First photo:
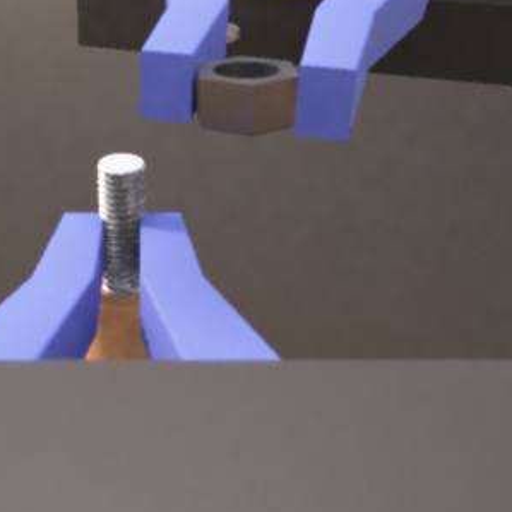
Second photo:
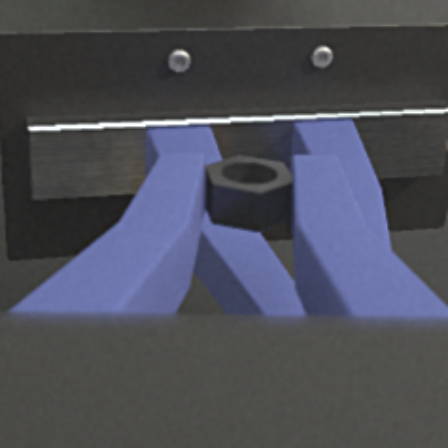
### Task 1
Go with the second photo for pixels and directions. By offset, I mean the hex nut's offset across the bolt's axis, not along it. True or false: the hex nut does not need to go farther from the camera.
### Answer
True

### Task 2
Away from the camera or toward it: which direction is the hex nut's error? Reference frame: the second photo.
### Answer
Away from the camera.

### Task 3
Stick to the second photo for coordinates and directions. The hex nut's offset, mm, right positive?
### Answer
-23.6 mm

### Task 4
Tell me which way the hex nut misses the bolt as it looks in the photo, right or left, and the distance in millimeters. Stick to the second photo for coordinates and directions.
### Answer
Left, 23.6 millimeters

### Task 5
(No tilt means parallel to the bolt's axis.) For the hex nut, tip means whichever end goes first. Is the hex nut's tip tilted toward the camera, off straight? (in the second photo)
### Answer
No.

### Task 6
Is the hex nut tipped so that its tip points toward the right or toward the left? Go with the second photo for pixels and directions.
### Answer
Its tip points toward the left.

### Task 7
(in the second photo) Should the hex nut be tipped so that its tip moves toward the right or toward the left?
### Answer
Its tip should move toward the right.

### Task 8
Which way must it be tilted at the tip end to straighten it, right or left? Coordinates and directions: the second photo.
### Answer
right
